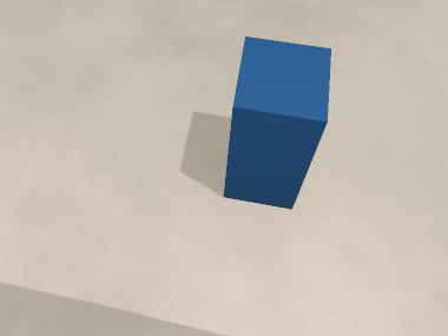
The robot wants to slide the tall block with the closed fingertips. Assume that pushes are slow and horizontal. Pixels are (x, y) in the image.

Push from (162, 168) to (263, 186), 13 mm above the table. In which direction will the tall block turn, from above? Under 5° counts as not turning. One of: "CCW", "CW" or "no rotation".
CCW
